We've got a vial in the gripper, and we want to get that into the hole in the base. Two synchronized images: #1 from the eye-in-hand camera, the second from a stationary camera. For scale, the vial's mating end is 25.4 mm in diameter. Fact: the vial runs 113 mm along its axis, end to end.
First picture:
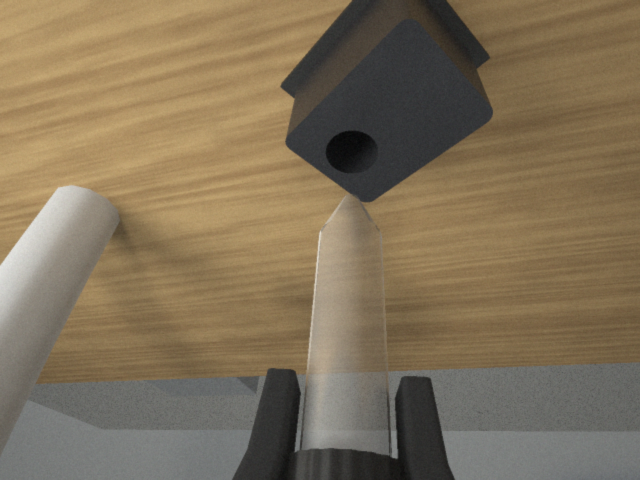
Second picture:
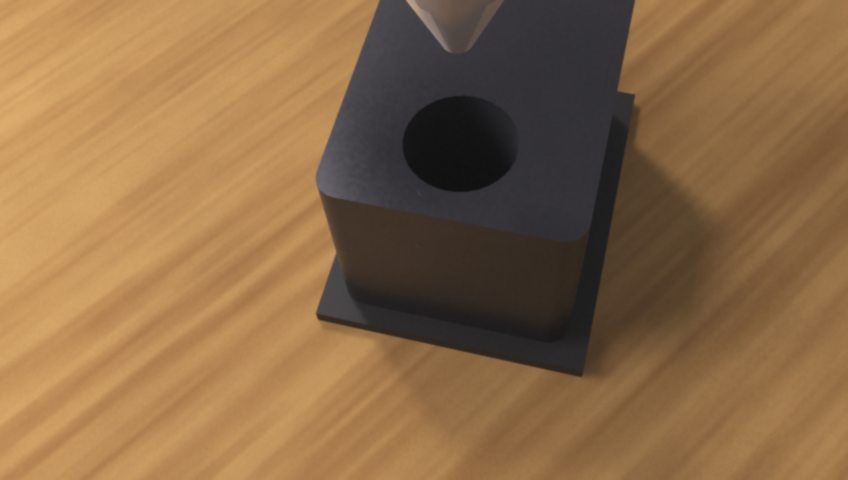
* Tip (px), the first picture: [351, 199]
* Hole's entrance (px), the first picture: [351, 153]
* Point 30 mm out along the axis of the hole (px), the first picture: [350, 194]
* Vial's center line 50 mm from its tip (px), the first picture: [348, 295]
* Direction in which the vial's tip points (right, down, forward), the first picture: [0.07, -0.76, 0.64]
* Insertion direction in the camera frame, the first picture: [0.07, -0.76, 0.64]
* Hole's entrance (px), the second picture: [460, 142]
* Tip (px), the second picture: [457, 40]
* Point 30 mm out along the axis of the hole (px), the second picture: [457, 55]
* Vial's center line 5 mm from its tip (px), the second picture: [457, 23]
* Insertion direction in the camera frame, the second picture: [0.05, 0.48, 0.88]
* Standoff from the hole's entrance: 33.7 mm
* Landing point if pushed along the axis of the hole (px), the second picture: [460, 140]
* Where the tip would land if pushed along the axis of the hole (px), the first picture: [352, 152]
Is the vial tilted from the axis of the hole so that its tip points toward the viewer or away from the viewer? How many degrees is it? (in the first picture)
0.0°
